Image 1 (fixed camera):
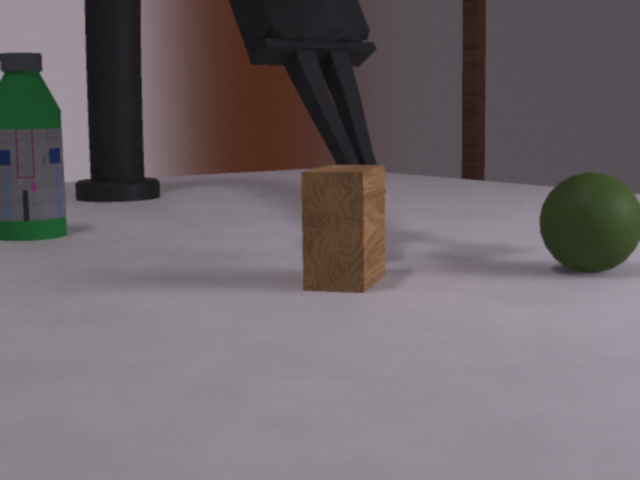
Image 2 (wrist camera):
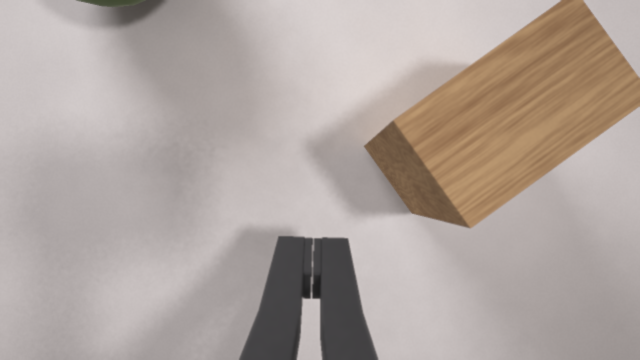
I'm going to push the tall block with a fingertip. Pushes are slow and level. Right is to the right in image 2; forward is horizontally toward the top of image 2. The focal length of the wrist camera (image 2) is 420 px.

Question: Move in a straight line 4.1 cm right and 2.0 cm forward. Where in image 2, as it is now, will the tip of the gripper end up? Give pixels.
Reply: (450, 181)

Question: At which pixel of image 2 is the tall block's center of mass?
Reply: (475, 127)

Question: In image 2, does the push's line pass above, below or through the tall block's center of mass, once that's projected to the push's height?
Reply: Below it

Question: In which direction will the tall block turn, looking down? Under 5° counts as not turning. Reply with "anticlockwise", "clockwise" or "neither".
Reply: anticlockwise
